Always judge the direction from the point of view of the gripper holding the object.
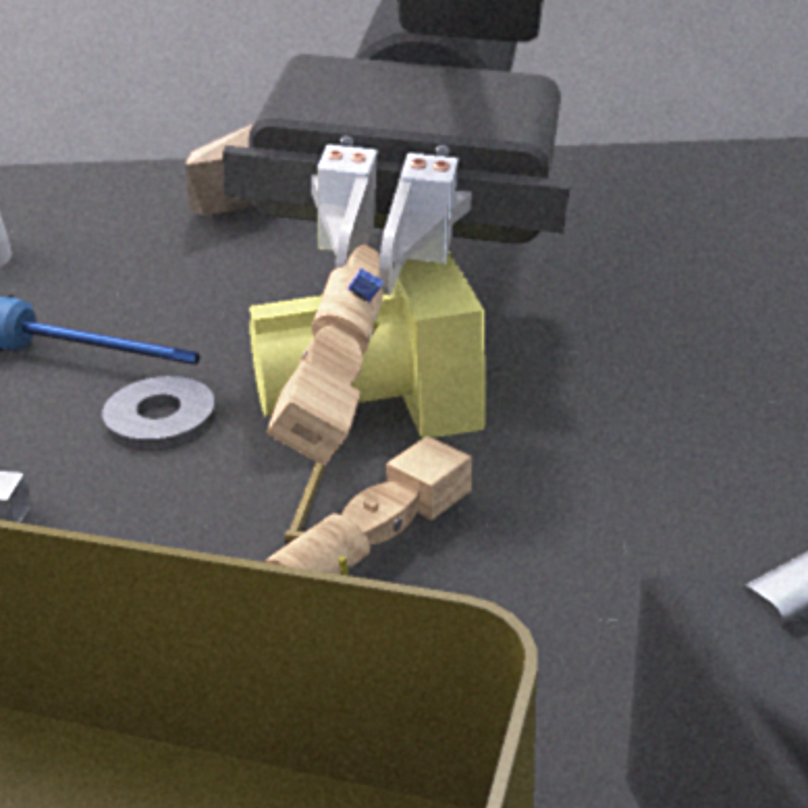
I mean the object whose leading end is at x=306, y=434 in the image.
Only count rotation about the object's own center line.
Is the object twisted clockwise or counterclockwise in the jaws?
counterclockwise
